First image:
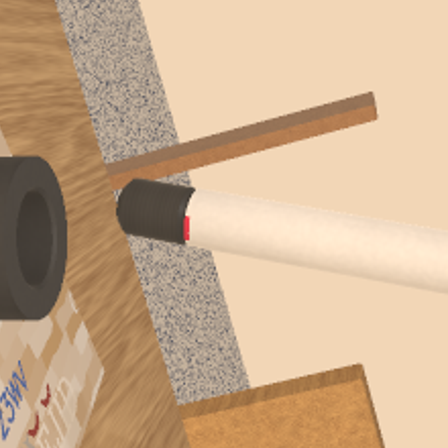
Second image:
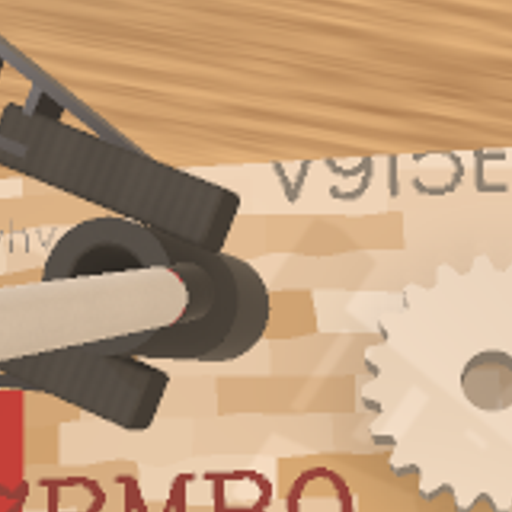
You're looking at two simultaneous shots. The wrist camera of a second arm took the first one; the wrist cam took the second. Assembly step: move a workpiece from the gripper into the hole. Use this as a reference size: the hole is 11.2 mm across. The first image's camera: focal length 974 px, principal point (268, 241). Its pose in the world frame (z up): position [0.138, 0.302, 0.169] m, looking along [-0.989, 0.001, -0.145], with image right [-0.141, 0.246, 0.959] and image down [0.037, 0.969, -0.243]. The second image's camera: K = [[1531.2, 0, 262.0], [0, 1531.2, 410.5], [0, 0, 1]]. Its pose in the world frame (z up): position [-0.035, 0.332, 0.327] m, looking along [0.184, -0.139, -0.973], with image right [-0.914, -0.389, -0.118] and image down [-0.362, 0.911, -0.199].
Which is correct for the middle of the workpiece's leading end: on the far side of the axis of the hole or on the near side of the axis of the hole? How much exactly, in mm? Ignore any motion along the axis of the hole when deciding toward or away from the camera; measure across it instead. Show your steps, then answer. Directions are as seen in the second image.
The second image: leading end at (191, 291), hole at (106, 285)
The first image: leading end at (125, 205), hole at (37, 238)
Let g be the gap along the axis, d the offset away from the second image's camera, and s the offset downward in the second image
s ≈ -1.6 mm
In the second image it looks -11.1 mm out along the axis: 0.32 g + 0.95 d + 0.01 s = -11.1
In the first image it looks 11.0 mm out along the axis: 0.92 g - 0.37 d + 0.07 s = 11.0
Solving: g = 6.5 mm, d = -13.9 mm
So: 13.9 mm to the near side
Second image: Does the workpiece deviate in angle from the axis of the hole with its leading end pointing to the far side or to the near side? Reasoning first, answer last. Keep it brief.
Leading end at (191, 291)
30 mm back along its center line: (82, 309)
If it were straight, that would be at (120, 275)
The difference has a component of 32.7 px to the far side
At about 8.4 px/mm, that's 32.7 / 8.4 = 3.9 mm
Its rear end leans asin(3.9 / 30) = 7° that way, so its leading end points to the near side
So: near side
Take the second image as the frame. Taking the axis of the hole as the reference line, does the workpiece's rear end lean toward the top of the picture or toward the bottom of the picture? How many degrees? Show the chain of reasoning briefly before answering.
Leading end at (191, 291)
30 mm back along its center line: (82, 309)
If it were straight, that would be at (120, 275)
The difference has a component of 42.0 px toward the bottom of the picture
At about 8.84 px/mm, that's 42.0 / 8.84 = 4.8 mm
Its rear end leans asin(4.8 / 30) = 9° that way, so its leading end points toward the top of the picture
So: 9° down
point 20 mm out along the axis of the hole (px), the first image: (206, 236)
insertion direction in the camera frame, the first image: [-0.99, 0.01, 0.16]
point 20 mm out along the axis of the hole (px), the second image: (55, 275)
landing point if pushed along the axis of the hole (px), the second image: (204, 294)
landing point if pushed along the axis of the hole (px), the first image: (77, 205)
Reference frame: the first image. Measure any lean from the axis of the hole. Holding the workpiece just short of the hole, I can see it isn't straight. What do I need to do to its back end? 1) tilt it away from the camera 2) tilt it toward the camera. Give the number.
1
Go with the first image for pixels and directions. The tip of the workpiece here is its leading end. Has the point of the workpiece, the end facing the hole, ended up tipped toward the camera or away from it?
Away from it
